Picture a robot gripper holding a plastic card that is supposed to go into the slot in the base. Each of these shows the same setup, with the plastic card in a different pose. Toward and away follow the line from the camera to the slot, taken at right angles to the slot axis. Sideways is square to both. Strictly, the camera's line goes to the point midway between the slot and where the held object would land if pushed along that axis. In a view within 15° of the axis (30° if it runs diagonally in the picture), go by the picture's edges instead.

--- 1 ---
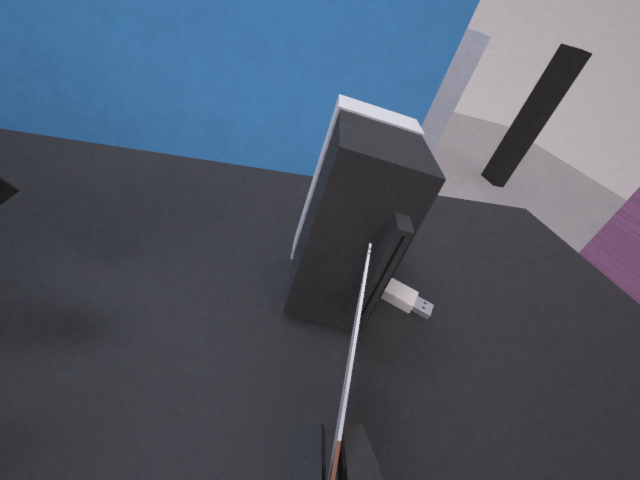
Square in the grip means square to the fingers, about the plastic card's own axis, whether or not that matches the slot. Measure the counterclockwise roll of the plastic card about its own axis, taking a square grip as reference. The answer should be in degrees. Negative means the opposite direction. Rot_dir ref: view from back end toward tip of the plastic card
-2

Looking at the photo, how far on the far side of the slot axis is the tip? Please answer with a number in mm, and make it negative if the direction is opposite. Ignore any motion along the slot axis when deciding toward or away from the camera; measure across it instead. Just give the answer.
-2

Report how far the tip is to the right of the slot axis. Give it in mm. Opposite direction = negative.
-7

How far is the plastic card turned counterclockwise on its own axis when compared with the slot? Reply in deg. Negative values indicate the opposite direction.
+13

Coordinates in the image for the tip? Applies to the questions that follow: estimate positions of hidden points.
(361,286)

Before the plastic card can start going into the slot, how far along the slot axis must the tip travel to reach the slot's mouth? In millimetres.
4 mm

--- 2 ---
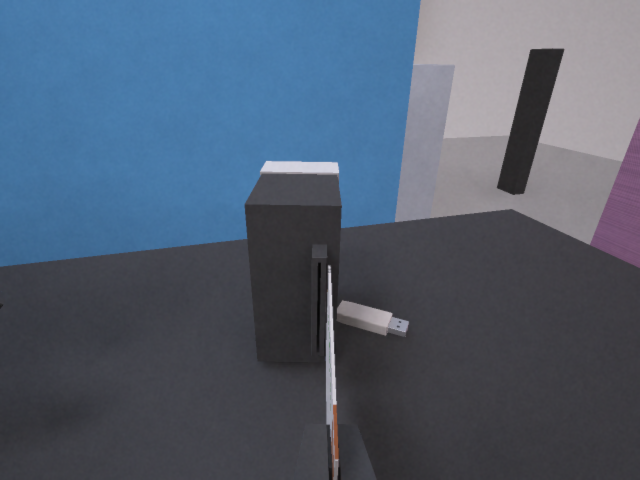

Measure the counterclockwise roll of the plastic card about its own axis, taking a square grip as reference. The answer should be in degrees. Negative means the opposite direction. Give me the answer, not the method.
0

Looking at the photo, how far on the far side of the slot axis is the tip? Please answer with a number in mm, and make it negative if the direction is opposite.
-3

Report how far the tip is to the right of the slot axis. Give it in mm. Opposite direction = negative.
+5

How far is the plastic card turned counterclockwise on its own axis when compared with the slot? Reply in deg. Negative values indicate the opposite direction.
0

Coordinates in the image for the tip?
(327,314)

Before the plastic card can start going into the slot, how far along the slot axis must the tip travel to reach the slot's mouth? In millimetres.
7 mm

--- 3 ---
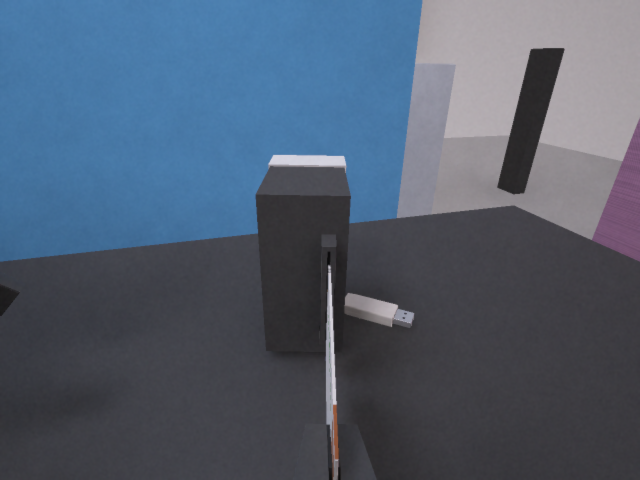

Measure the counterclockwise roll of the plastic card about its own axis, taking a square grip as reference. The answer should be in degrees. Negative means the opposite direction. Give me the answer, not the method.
0

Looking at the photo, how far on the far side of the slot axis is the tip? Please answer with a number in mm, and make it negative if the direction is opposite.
0

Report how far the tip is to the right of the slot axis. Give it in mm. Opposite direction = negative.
0

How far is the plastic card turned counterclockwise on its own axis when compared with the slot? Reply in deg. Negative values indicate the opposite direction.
0

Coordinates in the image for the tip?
(327,314)

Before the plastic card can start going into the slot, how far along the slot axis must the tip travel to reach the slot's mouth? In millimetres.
12 mm

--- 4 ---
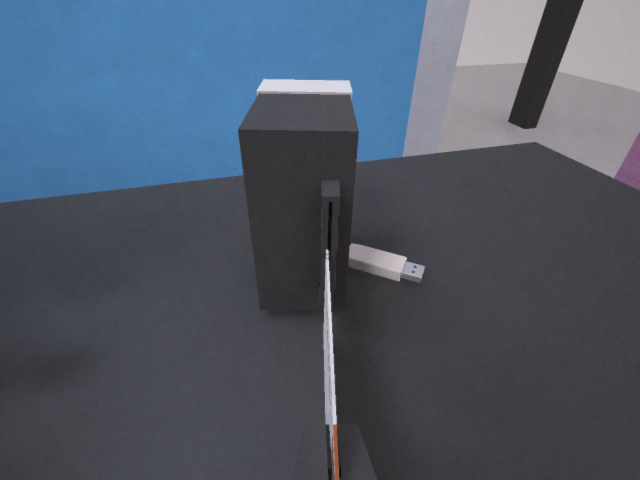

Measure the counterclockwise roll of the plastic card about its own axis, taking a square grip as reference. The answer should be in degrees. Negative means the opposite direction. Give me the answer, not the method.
0

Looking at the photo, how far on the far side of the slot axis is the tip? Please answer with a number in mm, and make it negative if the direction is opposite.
+20

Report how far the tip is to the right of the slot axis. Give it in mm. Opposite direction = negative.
-2

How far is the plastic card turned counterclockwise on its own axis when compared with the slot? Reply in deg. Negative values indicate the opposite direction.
0

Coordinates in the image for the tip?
(325,296)

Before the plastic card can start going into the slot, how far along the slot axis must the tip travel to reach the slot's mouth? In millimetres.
3 mm

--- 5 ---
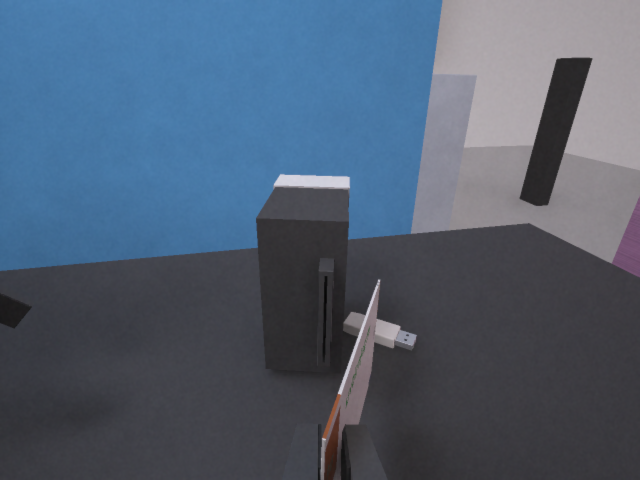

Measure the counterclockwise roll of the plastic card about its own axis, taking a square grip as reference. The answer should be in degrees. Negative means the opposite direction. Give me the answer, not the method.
-1

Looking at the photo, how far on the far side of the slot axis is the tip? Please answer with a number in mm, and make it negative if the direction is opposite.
-4

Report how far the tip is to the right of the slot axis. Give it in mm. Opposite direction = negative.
+24

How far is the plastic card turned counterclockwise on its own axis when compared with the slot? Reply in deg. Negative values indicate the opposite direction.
0

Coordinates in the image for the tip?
(374,330)

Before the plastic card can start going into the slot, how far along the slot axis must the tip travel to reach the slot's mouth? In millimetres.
11 mm

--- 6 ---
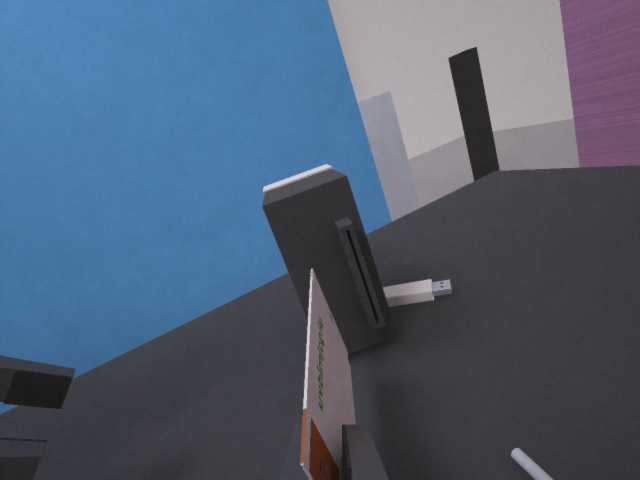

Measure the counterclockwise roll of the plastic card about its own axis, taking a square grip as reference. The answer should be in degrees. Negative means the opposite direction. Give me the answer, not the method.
+20

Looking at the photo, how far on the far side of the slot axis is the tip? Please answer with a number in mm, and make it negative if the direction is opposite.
+3

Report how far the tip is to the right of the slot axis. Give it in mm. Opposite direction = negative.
-22

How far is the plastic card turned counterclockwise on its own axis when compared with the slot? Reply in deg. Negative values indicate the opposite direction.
+1

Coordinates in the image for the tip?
(331,314)

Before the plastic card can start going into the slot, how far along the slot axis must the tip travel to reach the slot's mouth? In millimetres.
14 mm

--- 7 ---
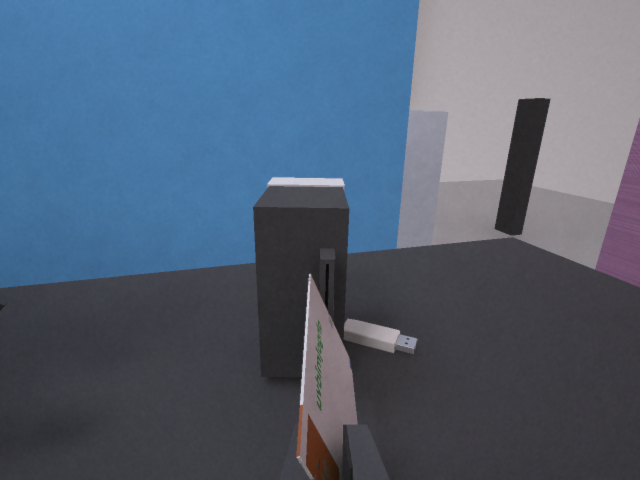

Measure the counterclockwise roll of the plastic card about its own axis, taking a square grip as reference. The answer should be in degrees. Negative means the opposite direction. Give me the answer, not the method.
+22

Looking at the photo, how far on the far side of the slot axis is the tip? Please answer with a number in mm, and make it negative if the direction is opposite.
+1

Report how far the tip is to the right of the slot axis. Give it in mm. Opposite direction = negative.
+2

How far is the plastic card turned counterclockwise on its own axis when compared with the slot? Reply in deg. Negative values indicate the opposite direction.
+22

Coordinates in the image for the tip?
(331,320)

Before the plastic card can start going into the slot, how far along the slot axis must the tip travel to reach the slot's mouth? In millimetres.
2 mm

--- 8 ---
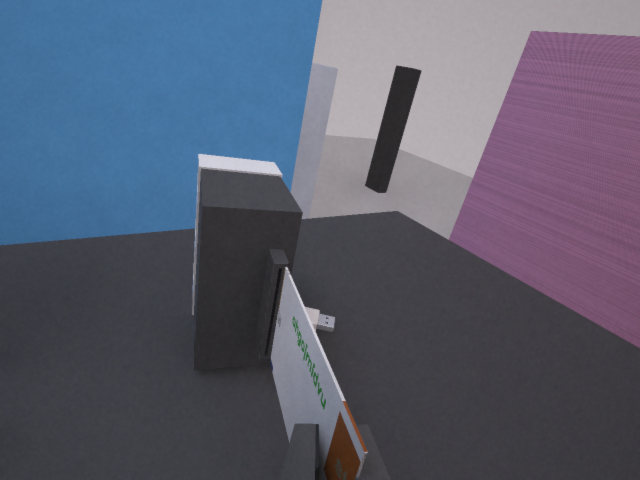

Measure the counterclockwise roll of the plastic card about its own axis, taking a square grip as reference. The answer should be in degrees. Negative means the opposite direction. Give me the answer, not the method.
-10

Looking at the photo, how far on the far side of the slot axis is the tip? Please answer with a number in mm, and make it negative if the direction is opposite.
-6

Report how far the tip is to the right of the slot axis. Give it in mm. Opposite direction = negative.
+2

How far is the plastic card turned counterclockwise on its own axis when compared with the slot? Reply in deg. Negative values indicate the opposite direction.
0

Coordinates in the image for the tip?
(277,317)

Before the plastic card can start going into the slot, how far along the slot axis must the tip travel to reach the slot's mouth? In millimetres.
10 mm
